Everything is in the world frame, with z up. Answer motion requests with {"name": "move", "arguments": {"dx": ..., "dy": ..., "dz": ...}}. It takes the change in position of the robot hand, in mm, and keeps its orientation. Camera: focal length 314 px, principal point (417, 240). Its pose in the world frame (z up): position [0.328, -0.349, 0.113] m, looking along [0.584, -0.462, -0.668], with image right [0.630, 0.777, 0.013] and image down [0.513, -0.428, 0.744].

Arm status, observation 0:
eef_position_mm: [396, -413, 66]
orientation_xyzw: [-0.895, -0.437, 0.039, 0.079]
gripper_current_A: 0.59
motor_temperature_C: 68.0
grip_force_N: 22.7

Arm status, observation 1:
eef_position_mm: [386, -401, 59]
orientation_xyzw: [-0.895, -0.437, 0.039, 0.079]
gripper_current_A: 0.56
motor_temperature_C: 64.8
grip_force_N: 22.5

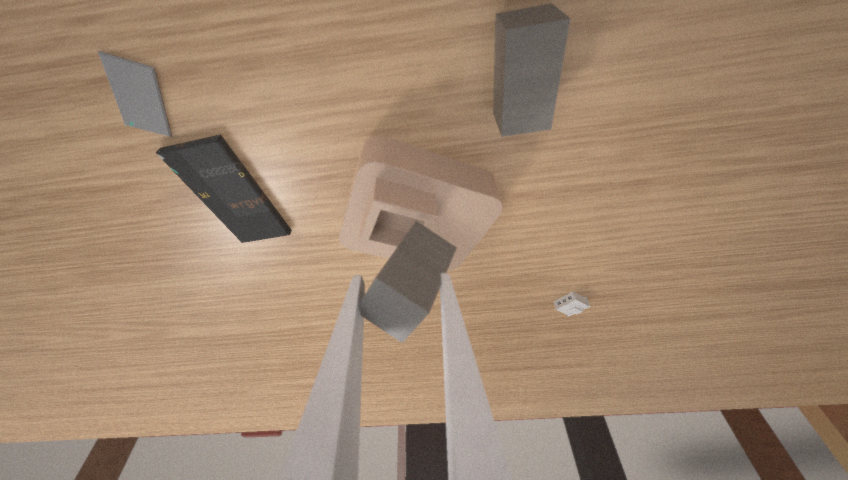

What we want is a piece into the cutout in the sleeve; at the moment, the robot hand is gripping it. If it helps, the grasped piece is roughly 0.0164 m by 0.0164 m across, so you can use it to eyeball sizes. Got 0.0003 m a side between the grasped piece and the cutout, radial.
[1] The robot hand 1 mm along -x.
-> {"name": "move", "arguments": {"dx": -1, "dy": 0, "dz": 0}}
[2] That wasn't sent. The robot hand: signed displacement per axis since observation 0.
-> [-10, 12, -7]
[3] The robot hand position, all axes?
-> [386, -401, 59]
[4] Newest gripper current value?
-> 0.56 A
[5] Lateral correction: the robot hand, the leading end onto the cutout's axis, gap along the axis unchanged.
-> {"name": "move", "arguments": {"dx": -5, "dy": -10, "dz": 0}}
